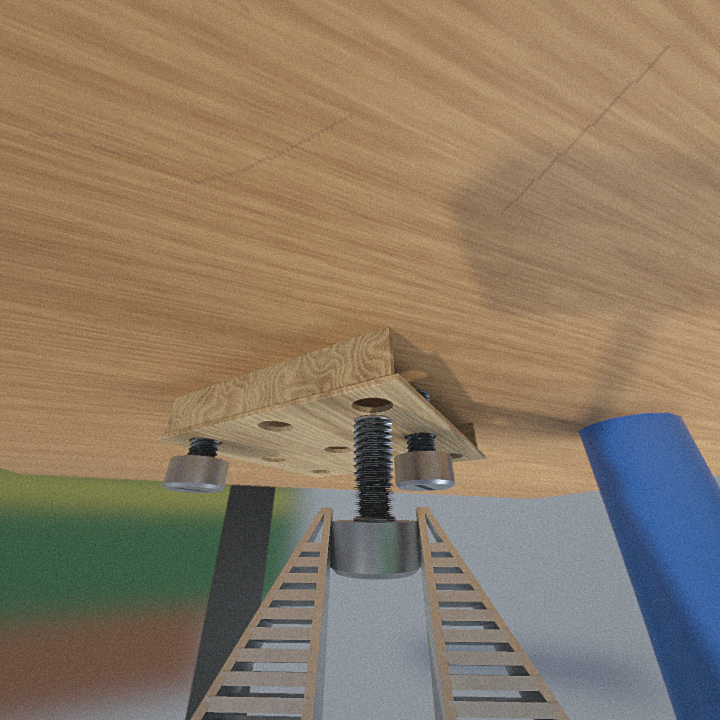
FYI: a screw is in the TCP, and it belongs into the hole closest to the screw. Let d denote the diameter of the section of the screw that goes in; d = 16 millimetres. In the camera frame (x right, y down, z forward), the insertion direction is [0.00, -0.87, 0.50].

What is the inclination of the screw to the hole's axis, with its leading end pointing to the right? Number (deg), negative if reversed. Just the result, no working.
0

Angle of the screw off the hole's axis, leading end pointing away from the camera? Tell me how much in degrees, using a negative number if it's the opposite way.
-4

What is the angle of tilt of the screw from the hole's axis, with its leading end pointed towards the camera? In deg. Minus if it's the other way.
4

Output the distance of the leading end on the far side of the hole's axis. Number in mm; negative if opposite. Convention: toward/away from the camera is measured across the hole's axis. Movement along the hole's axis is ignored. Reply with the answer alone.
-1

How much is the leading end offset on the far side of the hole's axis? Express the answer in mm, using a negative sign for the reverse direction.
-1
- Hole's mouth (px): [372, 405]
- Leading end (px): [372, 419]
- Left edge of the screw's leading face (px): [354, 419]
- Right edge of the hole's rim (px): [393, 405]
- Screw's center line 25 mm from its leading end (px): [373, 485]
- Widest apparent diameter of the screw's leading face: 35 px
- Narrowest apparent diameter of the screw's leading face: 9 px
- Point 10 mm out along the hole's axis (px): [372, 428]
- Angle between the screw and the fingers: 19 deg
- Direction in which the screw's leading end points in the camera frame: [0.00, -0.90, 0.43]
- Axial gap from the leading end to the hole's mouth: 6 mm
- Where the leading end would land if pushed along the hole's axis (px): [372, 404]
